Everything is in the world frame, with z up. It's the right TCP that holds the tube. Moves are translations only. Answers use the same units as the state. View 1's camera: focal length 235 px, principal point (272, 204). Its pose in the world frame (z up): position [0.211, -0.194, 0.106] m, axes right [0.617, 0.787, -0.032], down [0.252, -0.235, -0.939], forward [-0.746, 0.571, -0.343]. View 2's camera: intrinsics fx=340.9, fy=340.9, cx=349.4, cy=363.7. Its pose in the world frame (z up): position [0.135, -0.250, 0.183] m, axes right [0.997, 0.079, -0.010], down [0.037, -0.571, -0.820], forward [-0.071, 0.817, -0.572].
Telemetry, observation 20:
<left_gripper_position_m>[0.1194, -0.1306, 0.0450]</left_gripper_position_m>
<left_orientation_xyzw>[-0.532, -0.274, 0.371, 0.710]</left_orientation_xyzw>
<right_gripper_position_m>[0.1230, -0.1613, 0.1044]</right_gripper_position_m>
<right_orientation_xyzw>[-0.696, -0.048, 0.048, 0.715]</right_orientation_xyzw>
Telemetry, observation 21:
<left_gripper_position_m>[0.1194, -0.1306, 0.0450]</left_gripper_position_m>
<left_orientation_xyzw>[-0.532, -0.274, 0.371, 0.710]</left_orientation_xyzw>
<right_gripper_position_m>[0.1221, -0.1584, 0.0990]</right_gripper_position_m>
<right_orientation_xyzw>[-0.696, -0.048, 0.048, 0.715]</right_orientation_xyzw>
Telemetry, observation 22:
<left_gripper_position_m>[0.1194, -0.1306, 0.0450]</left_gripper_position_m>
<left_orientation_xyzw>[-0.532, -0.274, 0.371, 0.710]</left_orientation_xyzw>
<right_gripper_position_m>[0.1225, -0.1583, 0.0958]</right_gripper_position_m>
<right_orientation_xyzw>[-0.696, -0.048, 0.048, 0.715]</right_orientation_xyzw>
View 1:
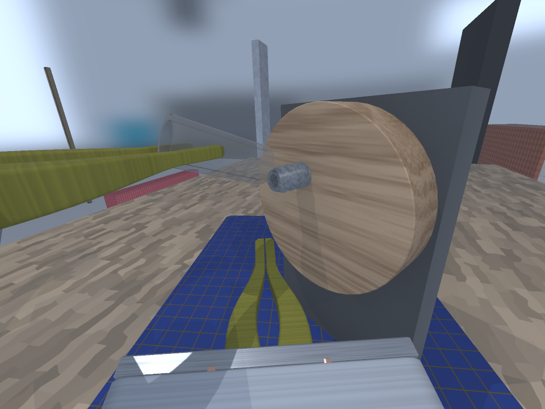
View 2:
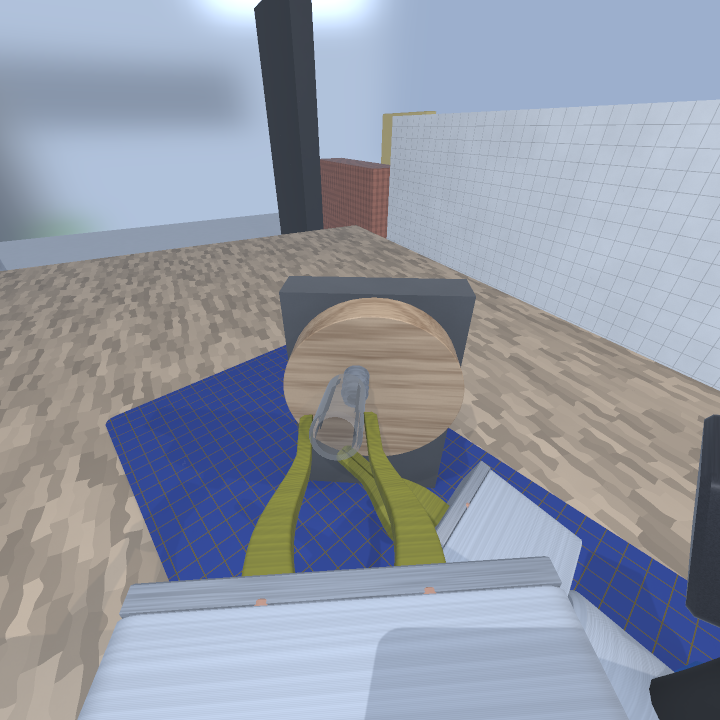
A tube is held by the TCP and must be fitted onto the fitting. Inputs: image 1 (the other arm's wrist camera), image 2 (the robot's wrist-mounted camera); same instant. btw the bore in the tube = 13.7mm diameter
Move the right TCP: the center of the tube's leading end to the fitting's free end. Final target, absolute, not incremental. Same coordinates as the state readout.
[0.1257, -0.1543, 0.0883]
